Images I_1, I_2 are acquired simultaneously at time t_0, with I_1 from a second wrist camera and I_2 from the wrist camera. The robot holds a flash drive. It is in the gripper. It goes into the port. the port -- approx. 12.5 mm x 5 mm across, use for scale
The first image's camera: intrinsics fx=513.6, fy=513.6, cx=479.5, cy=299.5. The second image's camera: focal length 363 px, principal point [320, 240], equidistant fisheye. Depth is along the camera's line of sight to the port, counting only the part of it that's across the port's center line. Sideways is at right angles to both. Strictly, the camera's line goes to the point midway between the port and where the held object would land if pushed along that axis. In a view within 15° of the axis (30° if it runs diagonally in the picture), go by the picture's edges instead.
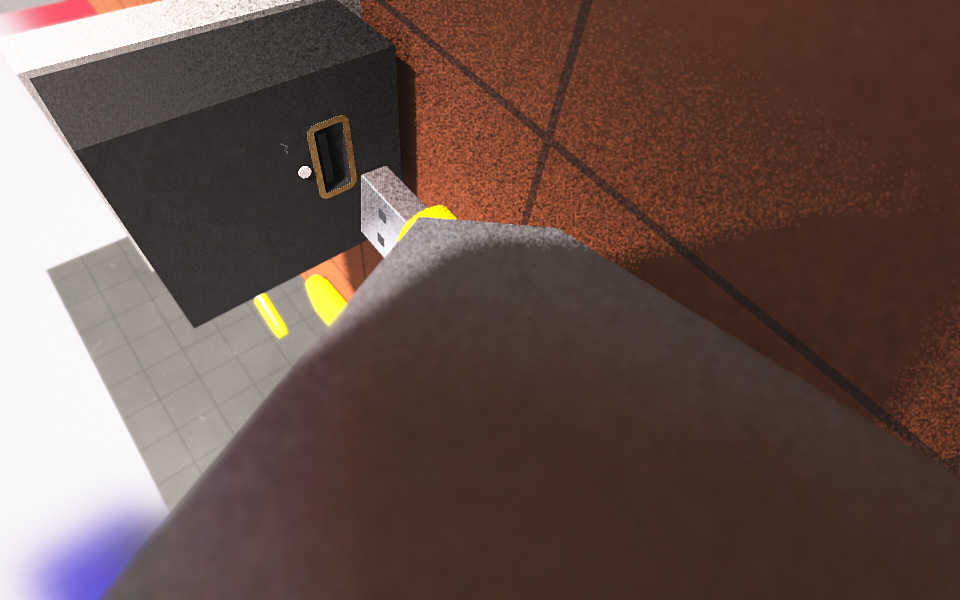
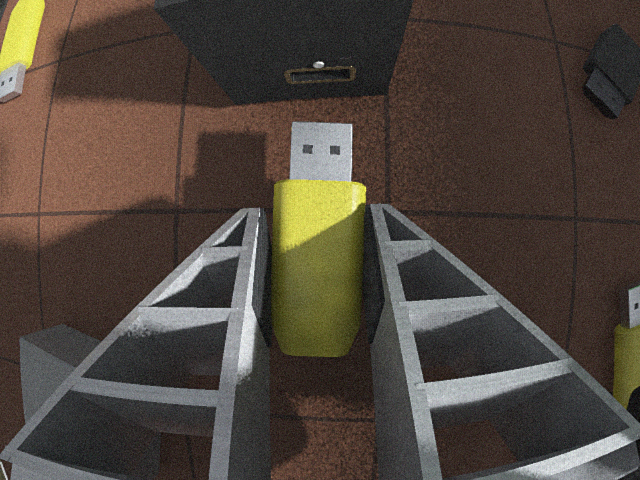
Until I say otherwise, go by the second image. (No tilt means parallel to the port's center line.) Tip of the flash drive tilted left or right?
Right
